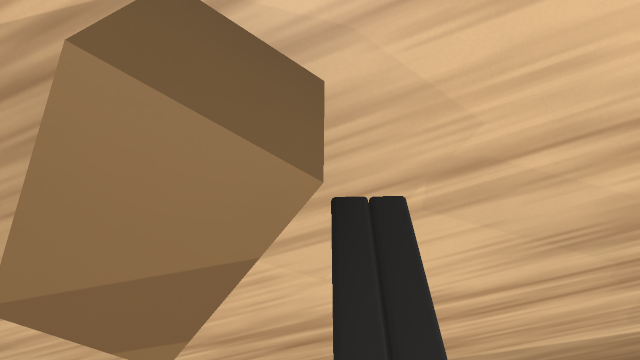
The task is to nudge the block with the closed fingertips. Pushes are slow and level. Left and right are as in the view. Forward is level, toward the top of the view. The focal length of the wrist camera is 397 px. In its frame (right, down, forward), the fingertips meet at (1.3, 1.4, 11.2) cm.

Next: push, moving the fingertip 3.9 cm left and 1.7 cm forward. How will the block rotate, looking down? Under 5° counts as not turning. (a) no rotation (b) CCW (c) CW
b
